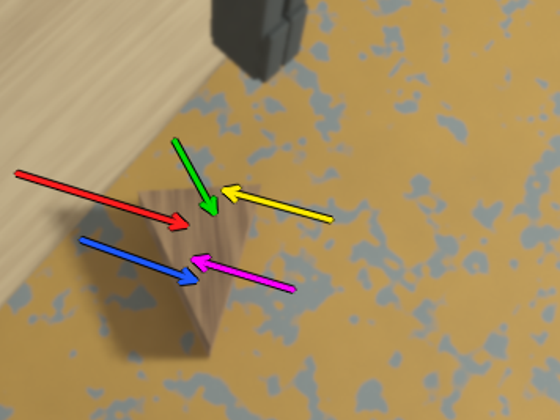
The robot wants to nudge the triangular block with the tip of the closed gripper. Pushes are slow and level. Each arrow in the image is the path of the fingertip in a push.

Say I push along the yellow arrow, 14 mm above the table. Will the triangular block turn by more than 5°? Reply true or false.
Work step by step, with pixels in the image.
The push goes from [330, 220] to [224, 190].
In the image, it goes mostly left.
The center of mass is at [202, 248]. Projected to the push's height, it's at [202, 243].
The push's line passes above the center of mass.
Pushing left, above the center of mass, turns it counterclockwise.
Answer: true
